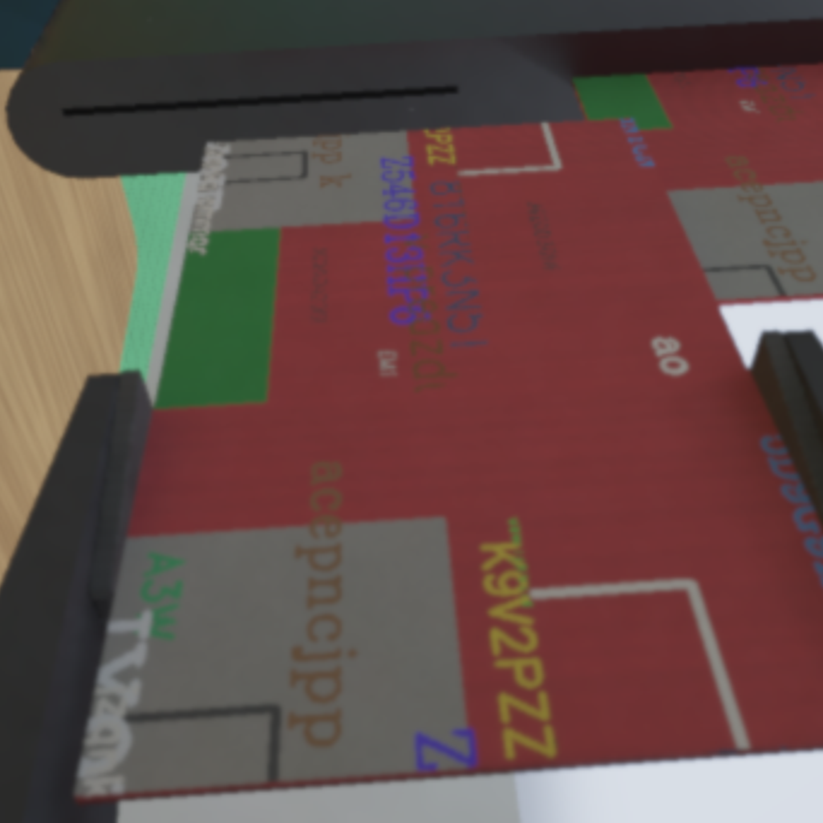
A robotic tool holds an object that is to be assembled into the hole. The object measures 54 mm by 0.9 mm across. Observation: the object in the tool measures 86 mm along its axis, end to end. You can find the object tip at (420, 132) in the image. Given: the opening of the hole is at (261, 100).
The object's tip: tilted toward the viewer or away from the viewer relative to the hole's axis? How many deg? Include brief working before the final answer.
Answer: Tip at (420, 132)
50 mm back along its center line: (453, 396)
If it were straight, that would be at (453, 396)
The difference has a component of 0.0 px away from the viewer
At about 8.39 px/mm, that's 0.0 / 8.39 = 0.0 mm
Its rear end leans asin(0.0 / 50) = 0° that way
Final answer: 0°
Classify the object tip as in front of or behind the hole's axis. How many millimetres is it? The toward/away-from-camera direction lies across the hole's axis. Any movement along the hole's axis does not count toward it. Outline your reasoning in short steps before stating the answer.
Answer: Tip at (420, 132), hole at (261, 100)
Gap along the axis ≈ 14.0 mm
Pushed straight in, it lands at (414, 84)
Its miss has a component of 18.8 px toward the viewer
Scale that way ≈ 6.61 px/mm
Offset = 18.8 / 6.61 = 2.8 mm
Final answer: 2.8 mm in front
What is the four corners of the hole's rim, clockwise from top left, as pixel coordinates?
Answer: (69, 107), (450, 85), (451, 94), (71, 116)
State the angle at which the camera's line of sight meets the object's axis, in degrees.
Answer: 28
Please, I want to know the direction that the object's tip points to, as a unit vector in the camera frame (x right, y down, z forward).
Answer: [-0.05, -0.56, 0.82]
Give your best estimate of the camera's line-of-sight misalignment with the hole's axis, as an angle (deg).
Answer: 27
